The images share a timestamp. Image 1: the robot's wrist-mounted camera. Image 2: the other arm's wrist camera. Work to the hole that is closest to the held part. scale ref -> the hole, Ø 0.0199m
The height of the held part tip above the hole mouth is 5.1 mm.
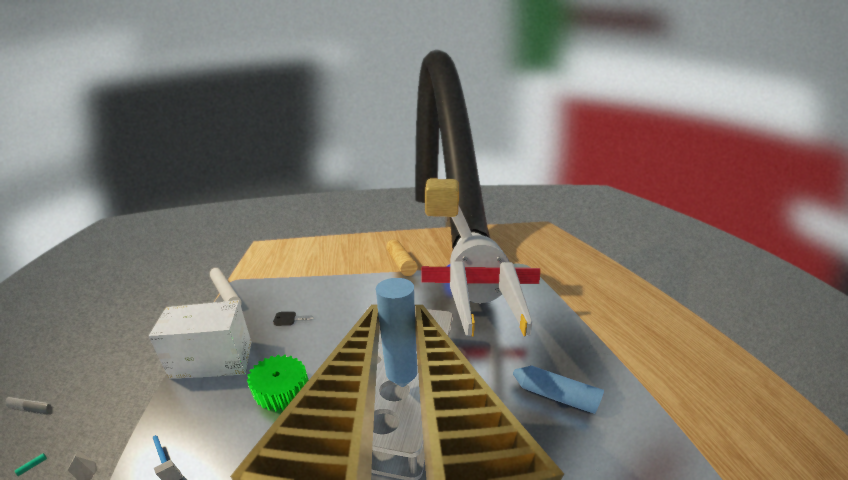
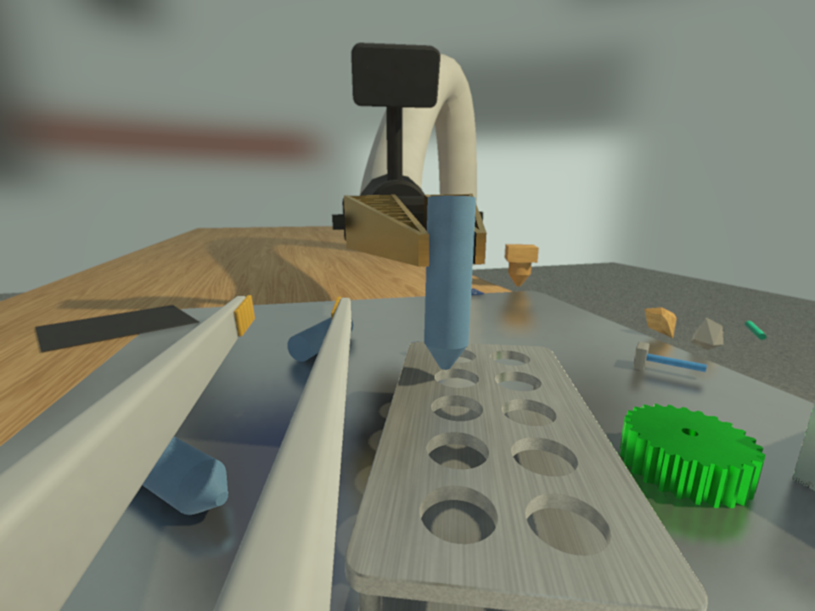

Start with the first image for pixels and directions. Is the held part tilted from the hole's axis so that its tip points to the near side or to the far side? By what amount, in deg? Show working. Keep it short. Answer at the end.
Tip at (402, 384)
50 mm back along its center line: (397, 323)
If it were straight, that would be at (399, 320)
The difference has a component of 2.9 px to the near side
At about 1.03 px/mm, that's 2.9 / 1.03 = 2.8 mm
Its top leans asin(2.8 / 50) = 3° that way, so its tip points to the far side
=> Far side, 3°

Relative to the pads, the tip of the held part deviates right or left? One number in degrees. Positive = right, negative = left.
2

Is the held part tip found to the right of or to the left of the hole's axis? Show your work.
Tip at (402, 384), hole at (394, 390)
Gap along the axis ≈ 5.1 mm
Pushed straight in, it lands at (403, 389)
Its miss has a component of 8.5 px right
Scale that way ≈ 1.55 px/mm
Offset = 8.5 / 1.55 = 5.5 mm
=> Right

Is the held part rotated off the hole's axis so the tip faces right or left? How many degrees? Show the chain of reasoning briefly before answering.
Tip at (402, 384)
50 mm back along its center line: (397, 323)
If it were straight, that would be at (399, 320)
The difference has a component of 2.3 px left
At about 1.83 px/mm, that's 2.3 / 1.83 = 1.3 mm
Its top leans asin(1.3 / 50) = 1° that way, so its tip points right
=> Right, 1°
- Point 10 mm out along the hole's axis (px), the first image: (393, 379)
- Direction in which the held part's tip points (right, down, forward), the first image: [0.01, 0.91, 0.42]
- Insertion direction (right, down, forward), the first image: [-0.01, 0.93, 0.36]
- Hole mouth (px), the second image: (456, 377)
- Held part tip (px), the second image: (445, 367)
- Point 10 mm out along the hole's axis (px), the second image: (457, 356)
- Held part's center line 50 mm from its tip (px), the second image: (449, 255)
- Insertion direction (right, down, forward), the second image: [0.00, 0.97, 0.26]
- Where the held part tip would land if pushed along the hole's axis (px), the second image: (444, 378)
